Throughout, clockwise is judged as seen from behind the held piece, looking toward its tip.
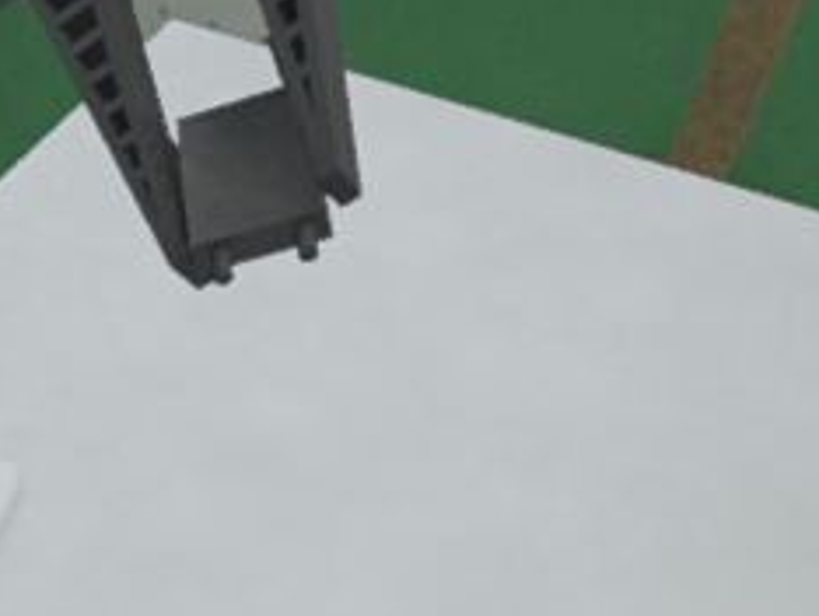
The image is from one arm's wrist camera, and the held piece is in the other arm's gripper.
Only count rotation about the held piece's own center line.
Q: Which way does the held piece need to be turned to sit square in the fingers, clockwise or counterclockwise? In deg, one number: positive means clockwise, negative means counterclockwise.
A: +17
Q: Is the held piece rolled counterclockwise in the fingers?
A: Yes
